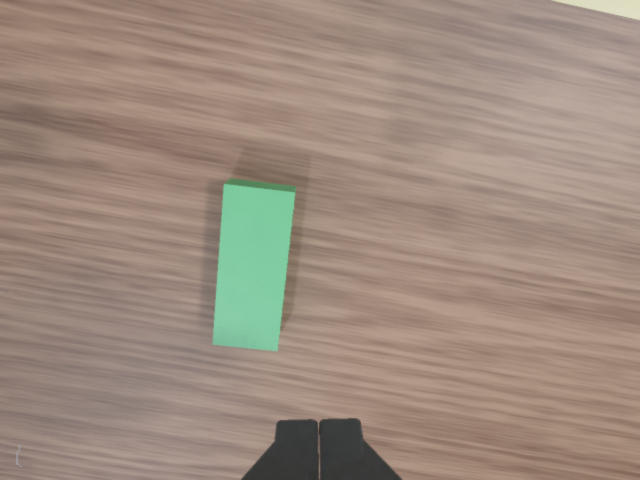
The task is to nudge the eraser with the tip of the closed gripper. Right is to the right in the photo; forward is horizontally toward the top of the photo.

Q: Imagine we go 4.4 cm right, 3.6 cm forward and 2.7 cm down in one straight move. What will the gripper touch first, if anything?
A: Nothing
